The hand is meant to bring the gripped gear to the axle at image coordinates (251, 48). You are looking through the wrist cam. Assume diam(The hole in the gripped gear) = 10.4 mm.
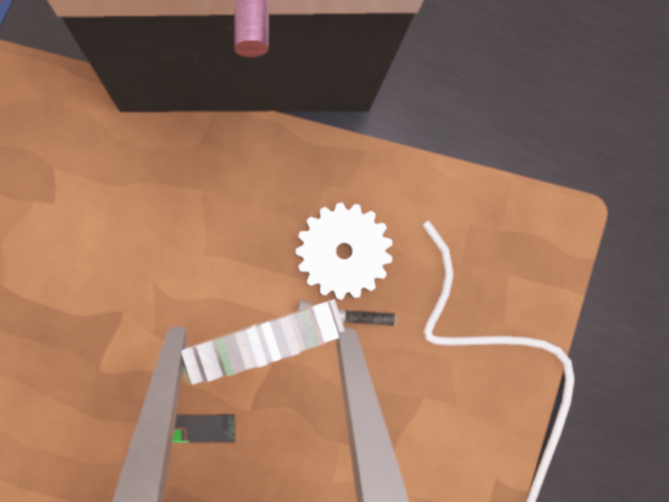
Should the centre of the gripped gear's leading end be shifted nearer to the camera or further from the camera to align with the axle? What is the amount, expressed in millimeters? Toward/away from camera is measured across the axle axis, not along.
Nearer, 23 mm

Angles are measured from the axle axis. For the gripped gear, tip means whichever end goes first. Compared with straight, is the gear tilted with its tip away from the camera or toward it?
It's tilted with its tip toward the camera.

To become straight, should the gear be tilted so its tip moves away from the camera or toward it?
It should be tilted so its tip moves away from the camera.

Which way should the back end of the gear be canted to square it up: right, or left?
It should be canted left.

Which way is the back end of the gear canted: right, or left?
It's canted right.

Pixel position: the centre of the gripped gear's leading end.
(255, 325)

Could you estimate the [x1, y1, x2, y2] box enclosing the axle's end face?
[234, 40, 268, 56]

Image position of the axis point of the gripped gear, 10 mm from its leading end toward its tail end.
(264, 355)

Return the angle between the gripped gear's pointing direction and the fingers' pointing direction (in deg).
54°

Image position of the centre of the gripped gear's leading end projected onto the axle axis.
(249, 323)

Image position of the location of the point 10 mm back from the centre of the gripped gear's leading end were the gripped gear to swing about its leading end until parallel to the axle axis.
(255, 356)

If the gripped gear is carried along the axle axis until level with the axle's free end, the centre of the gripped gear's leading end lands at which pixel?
(256, 83)
